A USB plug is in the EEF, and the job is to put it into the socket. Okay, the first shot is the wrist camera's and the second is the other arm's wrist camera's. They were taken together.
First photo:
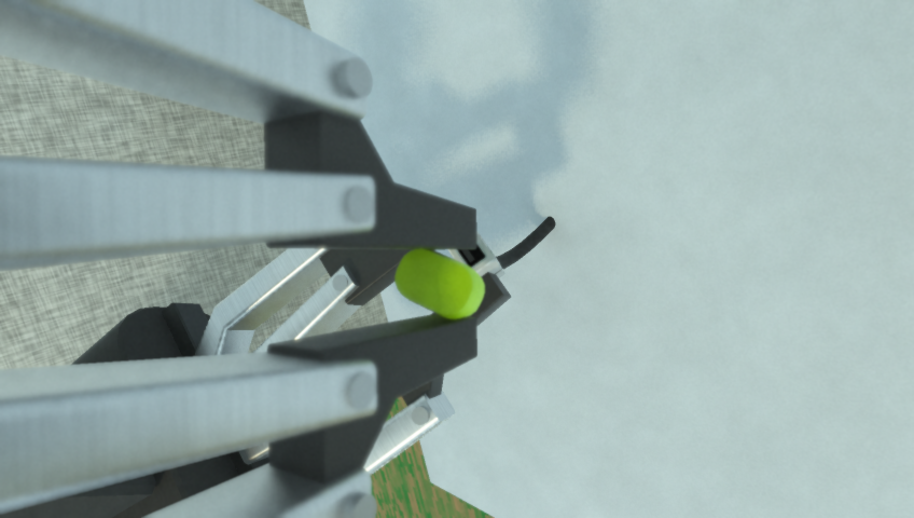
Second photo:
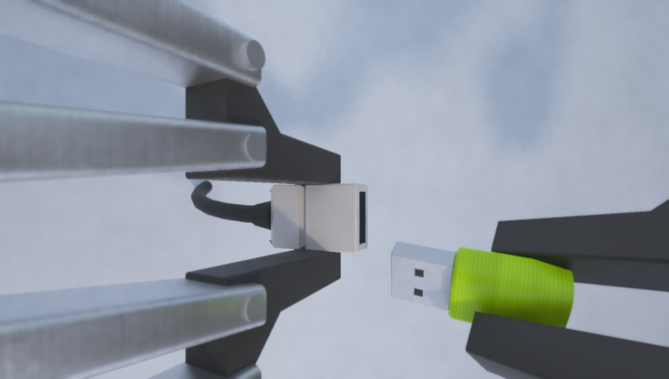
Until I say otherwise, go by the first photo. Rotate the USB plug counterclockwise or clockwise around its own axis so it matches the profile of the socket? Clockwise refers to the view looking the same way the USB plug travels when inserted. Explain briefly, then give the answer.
Across its tip, its midline runs from (450, 297) to (459, 279)
Matched to the socket, that would run from (446, 294) to (463, 282)
So it's rolled about 31° counterclockwise
=> clockwise

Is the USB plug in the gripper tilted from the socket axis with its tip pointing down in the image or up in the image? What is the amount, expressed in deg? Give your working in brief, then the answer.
Tip at (454, 288)
30 mm back along its center line: (434, 281)
If it were straight, that would be at (420, 263)
The difference has a component of 18.3 px down in the image
At about 5.94 px/mm, that's 18.3 / 5.94 = 3.1 mm
Its rear end leans asin(3.1 / 30) = 6° that way, so its tip points up in the image
=> 6° up

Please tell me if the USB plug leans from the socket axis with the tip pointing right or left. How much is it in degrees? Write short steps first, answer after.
Tip at (454, 288)
30 mm back along its center line: (434, 281)
If it were straight, that would be at (420, 263)
The difference has a component of 13.8 px right
At about 5.84 px/mm, that's 13.8 / 5.84 = 2.4 mm
Its rear end leans asin(2.4 / 30) = 5° that way, so its tip points left
=> 5° left

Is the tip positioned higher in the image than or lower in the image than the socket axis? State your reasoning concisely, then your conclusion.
Tip at (454, 288), socket at (464, 242)
Gap along the axis ≈ 9.4 mm
Pushed straight in, it lands at (462, 293)
Its miss has a component of 51.2 px down in the image
Scale that way ≈ 4.04 px/mm
Offset = 51.2 / 4.04 = 12.7 mm
=> lower

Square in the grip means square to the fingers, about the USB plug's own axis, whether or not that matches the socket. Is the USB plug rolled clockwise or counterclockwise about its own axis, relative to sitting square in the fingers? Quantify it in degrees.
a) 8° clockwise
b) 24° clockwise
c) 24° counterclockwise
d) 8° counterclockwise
b

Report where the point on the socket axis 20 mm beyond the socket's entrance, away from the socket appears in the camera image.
(447, 221)

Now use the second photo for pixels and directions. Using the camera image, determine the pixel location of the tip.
(393, 269)

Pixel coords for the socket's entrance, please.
(362, 217)

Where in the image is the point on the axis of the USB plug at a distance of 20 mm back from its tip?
(497, 291)

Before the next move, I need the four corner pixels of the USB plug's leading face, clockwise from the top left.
(396, 240), (396, 283), (391, 297), (390, 254)

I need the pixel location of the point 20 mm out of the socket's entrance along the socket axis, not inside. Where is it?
(450, 219)

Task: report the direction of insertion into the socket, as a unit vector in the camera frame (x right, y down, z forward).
[-0.91, 0.00, 0.41]

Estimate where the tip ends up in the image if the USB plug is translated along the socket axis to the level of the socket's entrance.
(351, 266)

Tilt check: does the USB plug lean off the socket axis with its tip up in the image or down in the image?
up

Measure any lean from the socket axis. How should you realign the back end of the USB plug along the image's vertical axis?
Tilt it up
